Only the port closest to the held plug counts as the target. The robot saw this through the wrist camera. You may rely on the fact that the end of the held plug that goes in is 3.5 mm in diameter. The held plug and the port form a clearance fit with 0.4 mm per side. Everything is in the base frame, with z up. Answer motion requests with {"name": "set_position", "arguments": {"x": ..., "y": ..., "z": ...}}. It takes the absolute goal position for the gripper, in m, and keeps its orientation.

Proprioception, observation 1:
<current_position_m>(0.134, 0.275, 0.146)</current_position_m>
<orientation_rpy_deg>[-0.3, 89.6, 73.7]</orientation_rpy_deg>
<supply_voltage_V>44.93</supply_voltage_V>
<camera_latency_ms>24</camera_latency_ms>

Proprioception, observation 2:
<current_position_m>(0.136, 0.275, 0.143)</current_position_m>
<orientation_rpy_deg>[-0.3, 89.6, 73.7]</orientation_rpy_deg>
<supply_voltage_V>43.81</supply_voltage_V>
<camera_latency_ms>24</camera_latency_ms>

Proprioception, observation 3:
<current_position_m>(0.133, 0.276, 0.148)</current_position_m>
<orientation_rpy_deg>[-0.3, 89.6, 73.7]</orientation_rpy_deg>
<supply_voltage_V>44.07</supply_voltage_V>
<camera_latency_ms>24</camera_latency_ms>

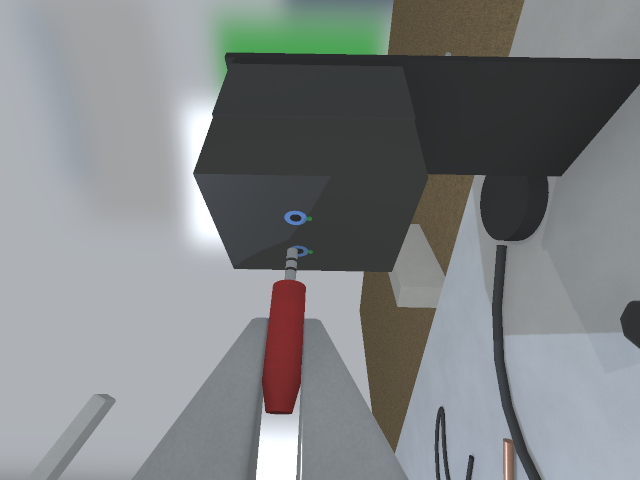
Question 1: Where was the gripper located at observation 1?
(0.134, 0.275, 0.146)

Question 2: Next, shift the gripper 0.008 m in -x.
{"name": "set_position", "arguments": {"x": 0.125, "y": 0.276, "z": 0.148}}
